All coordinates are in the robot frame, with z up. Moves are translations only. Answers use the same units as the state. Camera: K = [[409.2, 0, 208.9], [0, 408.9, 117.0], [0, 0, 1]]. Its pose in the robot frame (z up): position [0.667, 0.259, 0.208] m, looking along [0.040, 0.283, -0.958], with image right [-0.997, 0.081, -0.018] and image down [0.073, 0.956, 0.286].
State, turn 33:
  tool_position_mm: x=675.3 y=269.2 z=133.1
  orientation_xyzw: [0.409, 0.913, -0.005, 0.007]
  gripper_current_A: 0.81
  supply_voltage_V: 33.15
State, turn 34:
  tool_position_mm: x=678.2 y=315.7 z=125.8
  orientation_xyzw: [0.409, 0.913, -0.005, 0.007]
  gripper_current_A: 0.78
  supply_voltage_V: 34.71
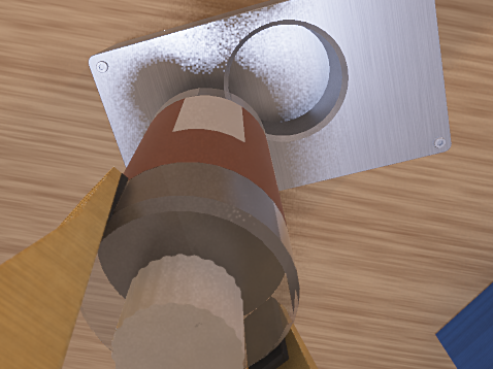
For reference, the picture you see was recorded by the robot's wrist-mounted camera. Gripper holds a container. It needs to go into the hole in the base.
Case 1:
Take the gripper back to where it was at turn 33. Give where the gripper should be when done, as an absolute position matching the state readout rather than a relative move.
x=675.3 y=269.2 z=133.1

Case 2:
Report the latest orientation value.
[0.409, 0.913, -0.005, 0.007]
